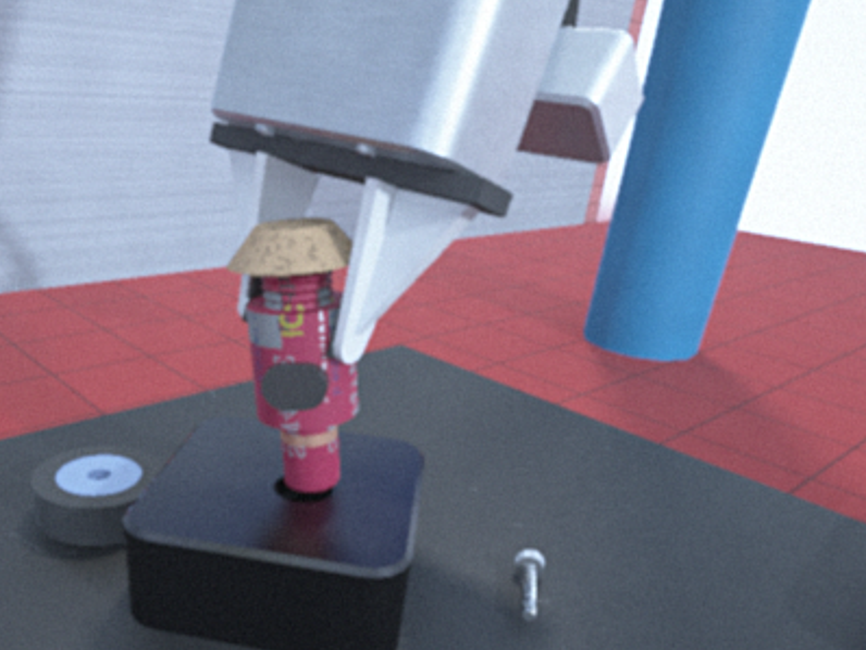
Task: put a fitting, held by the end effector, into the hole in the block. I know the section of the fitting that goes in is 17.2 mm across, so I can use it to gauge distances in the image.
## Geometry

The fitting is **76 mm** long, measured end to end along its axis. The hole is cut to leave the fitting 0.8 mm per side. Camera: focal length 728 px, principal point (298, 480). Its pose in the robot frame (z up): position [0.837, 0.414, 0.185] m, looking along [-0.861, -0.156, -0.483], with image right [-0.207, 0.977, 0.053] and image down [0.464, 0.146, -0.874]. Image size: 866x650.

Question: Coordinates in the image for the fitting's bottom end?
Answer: (312, 479)

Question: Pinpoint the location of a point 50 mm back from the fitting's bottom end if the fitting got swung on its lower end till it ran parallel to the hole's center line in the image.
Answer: (323, 322)

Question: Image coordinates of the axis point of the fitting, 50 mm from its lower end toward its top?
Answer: (300, 321)

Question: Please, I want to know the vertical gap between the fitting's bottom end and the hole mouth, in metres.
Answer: 0.0018 m

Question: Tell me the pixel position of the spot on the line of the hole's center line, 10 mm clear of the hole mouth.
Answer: (305, 459)

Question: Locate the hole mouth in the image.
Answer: (303, 487)

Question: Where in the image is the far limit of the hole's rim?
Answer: (304, 473)

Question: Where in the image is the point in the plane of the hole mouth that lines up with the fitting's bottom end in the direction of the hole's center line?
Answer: (312, 484)

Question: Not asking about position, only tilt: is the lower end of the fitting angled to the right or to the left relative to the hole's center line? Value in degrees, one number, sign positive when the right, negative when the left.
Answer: 7

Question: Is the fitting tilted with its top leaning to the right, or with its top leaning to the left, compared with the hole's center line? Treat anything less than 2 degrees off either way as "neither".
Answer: left

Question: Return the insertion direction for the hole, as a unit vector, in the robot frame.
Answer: [0.00, 0.00, -1.00]

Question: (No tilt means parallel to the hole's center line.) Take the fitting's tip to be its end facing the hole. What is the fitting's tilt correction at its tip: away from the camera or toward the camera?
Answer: The tip needs 2° away from the camera.

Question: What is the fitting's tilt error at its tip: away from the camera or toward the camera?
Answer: The tip is off by 2° toward the camera.

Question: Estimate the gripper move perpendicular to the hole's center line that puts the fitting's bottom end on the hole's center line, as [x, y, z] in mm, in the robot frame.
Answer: [3.1, -2.2, 0.0]

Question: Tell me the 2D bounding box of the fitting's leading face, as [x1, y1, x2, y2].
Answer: [286, 467, 338, 491]

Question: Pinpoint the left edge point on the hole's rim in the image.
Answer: (273, 485)
